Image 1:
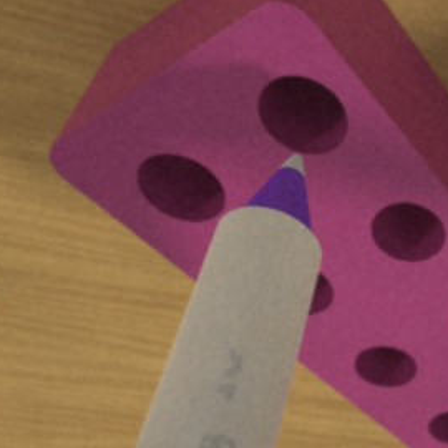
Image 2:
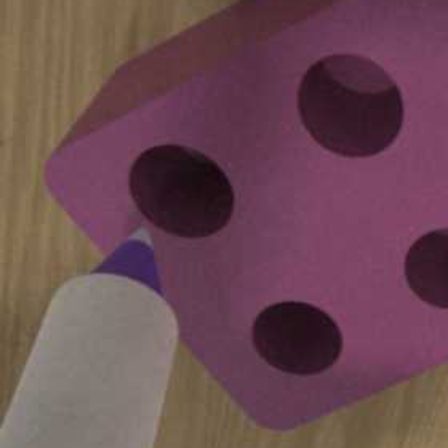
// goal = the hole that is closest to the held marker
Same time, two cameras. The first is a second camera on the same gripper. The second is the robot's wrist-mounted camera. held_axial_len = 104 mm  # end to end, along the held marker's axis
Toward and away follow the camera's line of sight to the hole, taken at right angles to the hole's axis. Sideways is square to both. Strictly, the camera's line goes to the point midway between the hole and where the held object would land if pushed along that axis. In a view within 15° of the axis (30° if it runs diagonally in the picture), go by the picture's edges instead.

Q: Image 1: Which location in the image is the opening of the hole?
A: (303, 116)
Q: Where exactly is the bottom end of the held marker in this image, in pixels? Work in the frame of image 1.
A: (297, 157)
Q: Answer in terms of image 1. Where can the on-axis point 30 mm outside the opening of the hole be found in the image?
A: (276, 224)
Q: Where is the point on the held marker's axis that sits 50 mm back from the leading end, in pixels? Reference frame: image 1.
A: (219, 411)
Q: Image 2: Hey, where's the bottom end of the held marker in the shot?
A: (143, 232)
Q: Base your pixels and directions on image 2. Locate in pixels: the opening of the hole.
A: (182, 192)
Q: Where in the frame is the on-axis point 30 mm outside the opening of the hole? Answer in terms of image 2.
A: (131, 300)
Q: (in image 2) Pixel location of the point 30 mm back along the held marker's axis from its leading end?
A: (100, 373)
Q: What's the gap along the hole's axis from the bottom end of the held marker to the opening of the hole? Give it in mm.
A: 15 mm
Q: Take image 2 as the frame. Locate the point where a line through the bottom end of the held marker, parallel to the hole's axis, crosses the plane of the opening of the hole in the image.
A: (168, 183)
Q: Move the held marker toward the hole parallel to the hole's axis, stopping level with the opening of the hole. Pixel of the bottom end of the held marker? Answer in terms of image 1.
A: (309, 107)
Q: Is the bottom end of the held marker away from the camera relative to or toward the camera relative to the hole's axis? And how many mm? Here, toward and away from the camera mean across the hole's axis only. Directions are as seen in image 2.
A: 0 mm
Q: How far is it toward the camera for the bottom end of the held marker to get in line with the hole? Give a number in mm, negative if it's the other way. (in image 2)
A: 0
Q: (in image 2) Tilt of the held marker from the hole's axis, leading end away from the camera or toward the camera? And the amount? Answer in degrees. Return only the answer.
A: toward, 1 deg
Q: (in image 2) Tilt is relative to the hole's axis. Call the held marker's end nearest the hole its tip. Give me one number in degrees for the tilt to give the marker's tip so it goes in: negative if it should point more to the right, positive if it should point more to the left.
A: -5°
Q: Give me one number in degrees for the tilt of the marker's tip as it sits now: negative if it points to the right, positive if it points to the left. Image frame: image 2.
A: +5°
